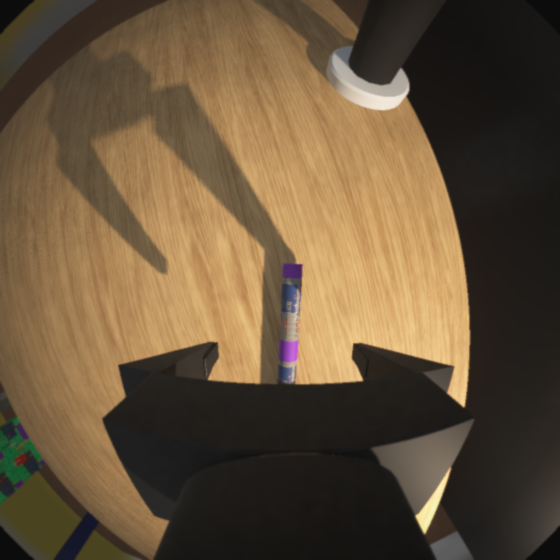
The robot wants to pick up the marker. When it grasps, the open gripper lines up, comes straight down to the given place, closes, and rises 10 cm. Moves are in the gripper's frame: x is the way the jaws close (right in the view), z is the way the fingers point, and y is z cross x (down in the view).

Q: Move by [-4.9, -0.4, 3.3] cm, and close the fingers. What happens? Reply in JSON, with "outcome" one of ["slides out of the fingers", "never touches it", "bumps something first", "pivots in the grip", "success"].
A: {"outcome": "bumps something first"}

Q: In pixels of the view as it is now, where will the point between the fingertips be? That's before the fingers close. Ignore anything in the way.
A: [227, 331]

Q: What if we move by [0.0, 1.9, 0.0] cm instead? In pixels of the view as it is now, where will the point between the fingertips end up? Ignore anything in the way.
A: [285, 375]

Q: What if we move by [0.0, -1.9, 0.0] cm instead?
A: [286, 327]

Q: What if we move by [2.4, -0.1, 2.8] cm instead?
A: [313, 338]
